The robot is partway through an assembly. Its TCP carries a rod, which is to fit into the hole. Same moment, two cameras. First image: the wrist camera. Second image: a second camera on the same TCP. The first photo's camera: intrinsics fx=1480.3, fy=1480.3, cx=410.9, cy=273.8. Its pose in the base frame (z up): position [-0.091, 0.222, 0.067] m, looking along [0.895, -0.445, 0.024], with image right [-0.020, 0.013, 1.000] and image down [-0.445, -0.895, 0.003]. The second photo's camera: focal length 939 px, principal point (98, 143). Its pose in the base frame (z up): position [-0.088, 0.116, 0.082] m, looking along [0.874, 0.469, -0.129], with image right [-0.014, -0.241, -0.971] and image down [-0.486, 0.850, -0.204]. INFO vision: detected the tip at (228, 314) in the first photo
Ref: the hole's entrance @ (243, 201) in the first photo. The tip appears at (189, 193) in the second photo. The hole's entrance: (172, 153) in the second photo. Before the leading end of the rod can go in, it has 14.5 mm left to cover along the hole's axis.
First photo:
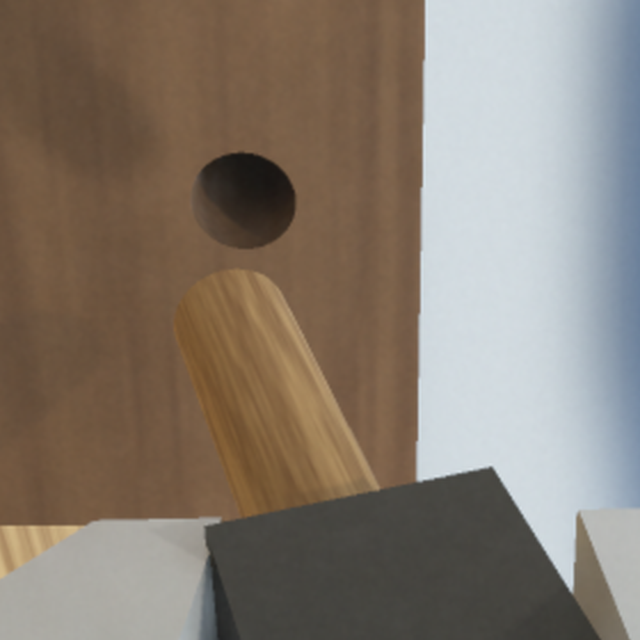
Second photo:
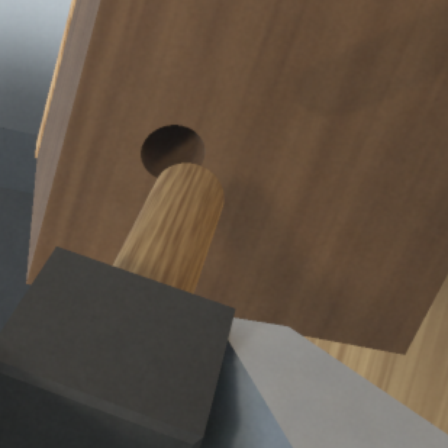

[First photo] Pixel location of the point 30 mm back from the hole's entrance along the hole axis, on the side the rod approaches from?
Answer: (205, 389)
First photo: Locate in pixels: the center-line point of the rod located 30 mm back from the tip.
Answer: (338, 569)
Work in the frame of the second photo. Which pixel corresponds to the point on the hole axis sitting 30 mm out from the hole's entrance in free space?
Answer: (196, 293)
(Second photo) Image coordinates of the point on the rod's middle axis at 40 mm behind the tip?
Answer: (103, 396)
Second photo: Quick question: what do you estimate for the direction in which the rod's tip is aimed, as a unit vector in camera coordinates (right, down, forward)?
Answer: [0.26, -0.37, 0.89]
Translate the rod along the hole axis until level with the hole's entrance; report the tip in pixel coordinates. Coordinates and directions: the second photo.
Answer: (179, 135)
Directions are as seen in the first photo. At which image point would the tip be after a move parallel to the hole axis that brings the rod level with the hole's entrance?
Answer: (244, 232)
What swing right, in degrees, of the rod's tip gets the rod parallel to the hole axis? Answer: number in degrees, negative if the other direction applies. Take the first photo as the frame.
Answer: 17.3
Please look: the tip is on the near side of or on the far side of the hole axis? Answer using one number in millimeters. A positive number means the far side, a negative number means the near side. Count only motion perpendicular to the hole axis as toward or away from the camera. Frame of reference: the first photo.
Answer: 3
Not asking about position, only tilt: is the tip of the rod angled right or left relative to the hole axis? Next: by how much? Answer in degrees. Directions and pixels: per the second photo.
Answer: right, 14.4°
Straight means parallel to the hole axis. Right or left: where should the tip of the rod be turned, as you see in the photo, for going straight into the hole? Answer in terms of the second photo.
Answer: left
